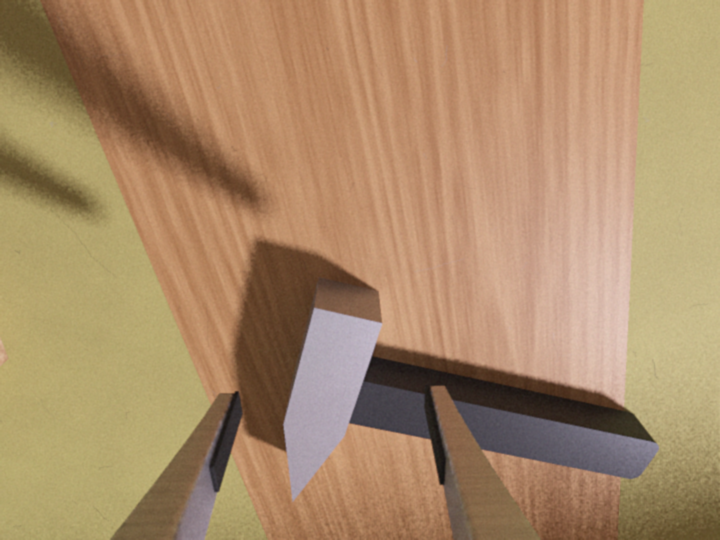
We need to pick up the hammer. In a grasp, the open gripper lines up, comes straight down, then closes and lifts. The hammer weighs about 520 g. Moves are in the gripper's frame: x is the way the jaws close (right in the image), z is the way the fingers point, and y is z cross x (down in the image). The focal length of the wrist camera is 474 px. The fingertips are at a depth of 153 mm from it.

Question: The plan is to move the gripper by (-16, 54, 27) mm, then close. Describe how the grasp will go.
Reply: The fingers miss it, and close on air.

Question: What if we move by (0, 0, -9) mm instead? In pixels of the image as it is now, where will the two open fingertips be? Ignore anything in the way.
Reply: (234, 422) and (428, 416)

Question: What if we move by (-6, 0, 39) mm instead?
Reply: (246, 335) and (395, 330)
